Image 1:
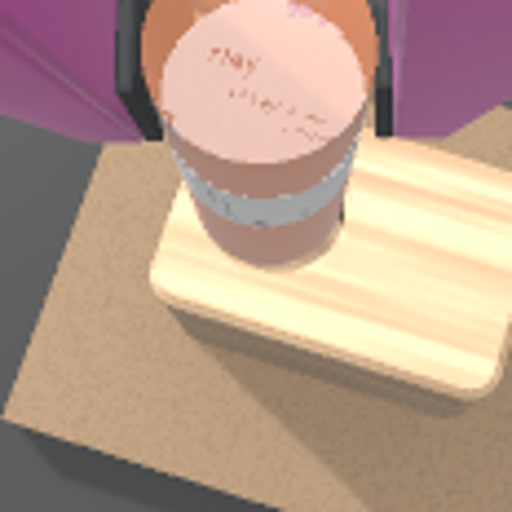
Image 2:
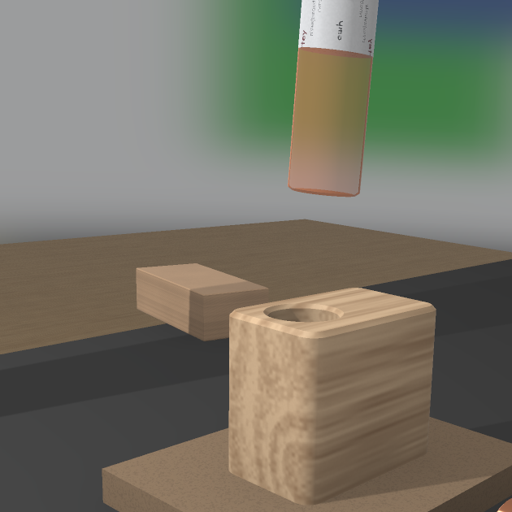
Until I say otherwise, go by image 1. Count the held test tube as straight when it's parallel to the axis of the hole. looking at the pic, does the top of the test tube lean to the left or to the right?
right
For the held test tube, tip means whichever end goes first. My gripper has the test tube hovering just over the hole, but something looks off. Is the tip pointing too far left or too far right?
Too far left.
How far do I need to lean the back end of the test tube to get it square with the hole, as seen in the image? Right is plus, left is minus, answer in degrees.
-1.7°
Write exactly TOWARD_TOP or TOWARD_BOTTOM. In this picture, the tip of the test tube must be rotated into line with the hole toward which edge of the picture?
TOWARD_BOTTOM
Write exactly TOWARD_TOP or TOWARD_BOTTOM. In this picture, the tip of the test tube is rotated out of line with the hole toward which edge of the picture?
TOWARD_TOP
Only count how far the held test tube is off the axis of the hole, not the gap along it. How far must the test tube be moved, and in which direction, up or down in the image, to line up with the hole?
7 mm up
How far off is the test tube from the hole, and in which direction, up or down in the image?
7 mm down
